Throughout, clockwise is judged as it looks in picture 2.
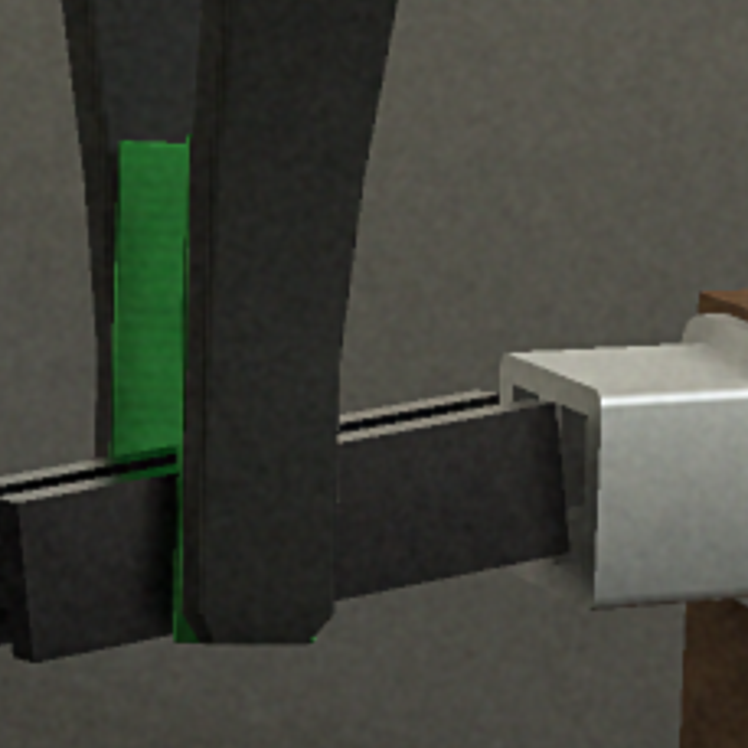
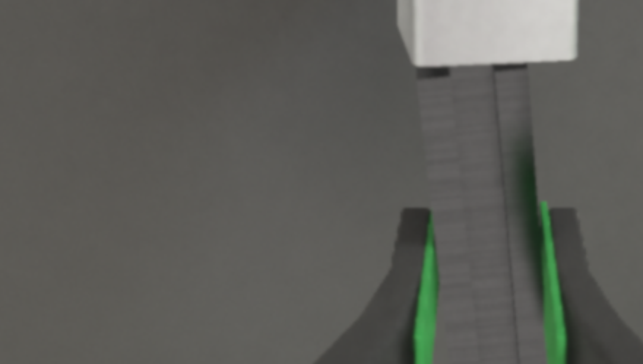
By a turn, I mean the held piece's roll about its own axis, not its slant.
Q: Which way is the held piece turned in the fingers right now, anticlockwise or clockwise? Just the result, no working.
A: Anticlockwise
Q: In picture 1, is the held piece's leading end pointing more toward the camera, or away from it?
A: Away
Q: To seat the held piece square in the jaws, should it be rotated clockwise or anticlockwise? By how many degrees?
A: Clockwise, 4 degrees
